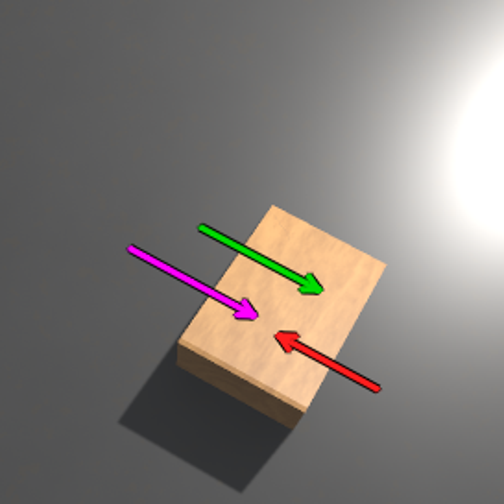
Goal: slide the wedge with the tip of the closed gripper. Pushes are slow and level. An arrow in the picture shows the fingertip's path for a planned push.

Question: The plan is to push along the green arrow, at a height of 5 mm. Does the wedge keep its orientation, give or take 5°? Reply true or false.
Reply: false
